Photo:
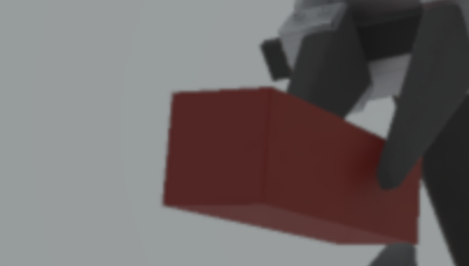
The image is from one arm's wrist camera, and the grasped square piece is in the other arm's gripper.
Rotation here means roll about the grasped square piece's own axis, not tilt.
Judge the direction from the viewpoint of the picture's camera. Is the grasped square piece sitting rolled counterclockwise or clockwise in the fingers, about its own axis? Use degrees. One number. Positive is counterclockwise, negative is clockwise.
-9
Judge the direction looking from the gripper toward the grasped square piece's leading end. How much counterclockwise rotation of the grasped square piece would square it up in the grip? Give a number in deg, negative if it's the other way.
-9
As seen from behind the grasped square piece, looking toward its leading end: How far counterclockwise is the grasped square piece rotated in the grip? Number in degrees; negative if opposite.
9
